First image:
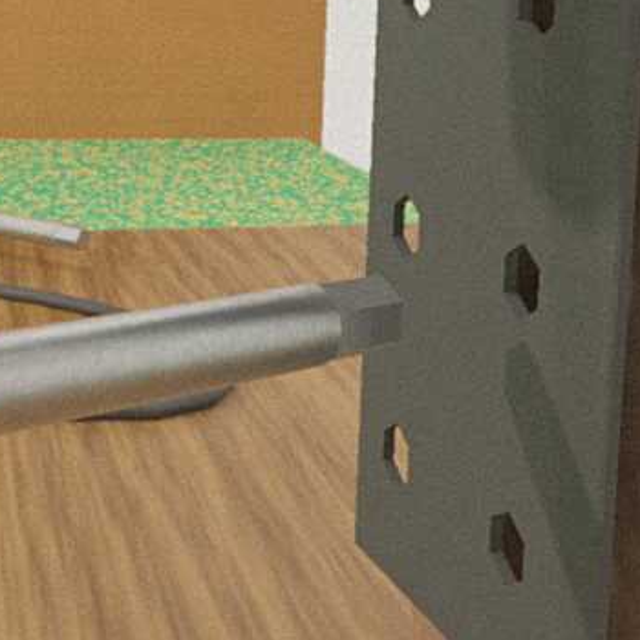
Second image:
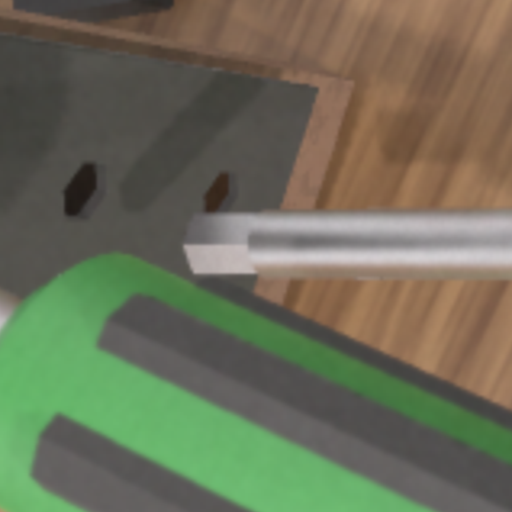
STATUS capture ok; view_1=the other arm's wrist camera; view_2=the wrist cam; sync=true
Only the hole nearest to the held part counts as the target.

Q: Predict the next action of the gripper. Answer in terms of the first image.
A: Tilt the held part's tail end 4° up in the image and 21° away from the camera, pivoting on its tip. Move the held part 2.3 mm up in the image and 1.4 mm toward the camera. Then push it straight in.
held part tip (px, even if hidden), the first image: [380, 312]
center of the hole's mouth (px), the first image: [521, 281]
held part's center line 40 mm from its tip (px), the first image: [59, 372]
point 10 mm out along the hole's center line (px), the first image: [441, 287]
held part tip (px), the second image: [199, 243]
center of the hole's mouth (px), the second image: [85, 191]
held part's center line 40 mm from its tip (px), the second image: [486, 243]
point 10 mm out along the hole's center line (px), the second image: [146, 219]
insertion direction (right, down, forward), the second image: [-0.87, -0.36, 0.35]
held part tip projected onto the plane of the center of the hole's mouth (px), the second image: [96, 197]
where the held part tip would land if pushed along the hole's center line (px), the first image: [516, 302]
